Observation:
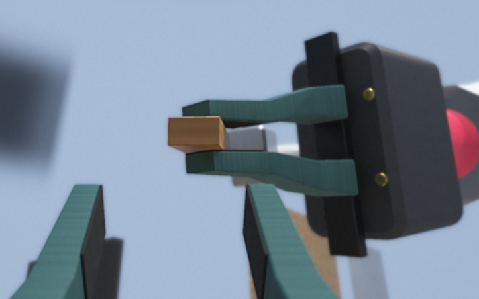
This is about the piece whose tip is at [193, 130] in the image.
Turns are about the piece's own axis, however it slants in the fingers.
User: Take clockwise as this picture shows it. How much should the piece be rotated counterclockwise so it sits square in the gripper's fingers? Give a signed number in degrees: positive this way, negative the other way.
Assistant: 5
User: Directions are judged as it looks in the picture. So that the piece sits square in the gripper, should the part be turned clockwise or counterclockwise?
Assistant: counterclockwise
